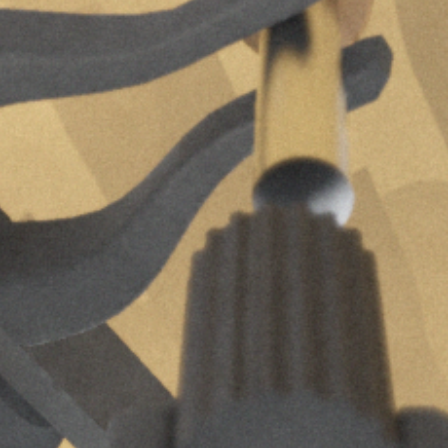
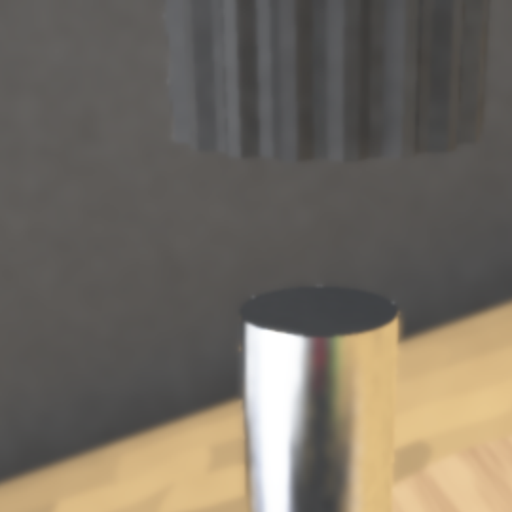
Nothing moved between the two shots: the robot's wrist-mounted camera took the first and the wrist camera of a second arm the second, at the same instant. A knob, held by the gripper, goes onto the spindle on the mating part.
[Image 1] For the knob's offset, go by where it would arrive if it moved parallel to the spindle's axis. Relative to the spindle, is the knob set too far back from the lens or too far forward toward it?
Too far back from the lens, 1.4 mm.

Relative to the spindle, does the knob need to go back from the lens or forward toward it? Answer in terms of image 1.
Forward toward the lens, 1.4 mm.

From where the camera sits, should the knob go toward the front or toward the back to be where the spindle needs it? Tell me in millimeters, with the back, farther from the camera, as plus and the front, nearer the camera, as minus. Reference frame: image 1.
-1.4 mm

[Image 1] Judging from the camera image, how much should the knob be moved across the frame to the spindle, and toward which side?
1.5 mm toward the right

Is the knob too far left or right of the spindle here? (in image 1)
left
